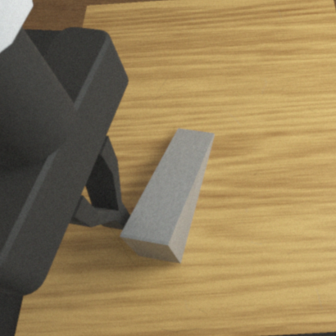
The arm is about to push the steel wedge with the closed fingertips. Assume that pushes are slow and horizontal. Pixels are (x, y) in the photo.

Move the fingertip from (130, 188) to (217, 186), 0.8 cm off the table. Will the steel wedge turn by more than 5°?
Yes
